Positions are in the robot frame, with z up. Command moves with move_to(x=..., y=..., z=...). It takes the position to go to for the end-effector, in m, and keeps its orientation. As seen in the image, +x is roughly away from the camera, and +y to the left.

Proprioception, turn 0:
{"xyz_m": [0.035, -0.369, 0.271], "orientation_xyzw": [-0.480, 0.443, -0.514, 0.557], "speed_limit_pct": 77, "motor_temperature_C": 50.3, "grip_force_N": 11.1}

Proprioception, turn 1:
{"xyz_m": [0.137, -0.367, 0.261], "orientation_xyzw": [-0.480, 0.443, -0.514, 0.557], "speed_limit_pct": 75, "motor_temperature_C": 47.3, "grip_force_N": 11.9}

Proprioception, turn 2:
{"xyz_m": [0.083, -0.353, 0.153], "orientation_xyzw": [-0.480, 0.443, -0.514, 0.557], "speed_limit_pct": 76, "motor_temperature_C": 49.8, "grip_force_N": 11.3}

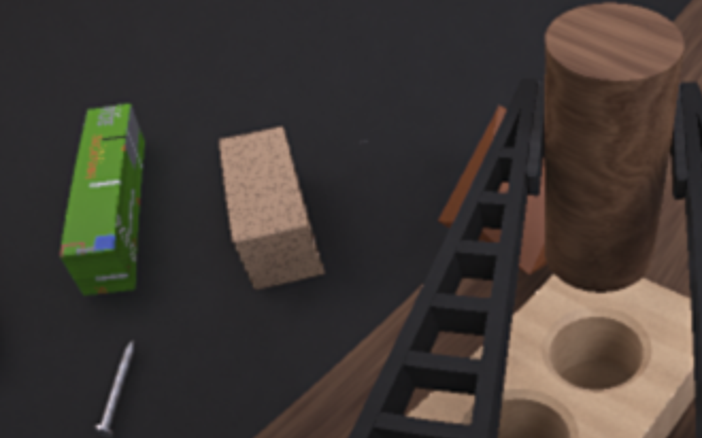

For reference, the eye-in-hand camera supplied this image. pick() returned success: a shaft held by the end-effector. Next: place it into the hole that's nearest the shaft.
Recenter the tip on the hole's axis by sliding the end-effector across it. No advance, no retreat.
move_to(x=0.086, y=-0.353, z=0.153)
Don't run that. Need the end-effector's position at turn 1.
[0.137, -0.367, 0.261]
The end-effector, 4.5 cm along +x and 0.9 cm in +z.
move_to(x=0.128, y=-0.353, z=0.162)
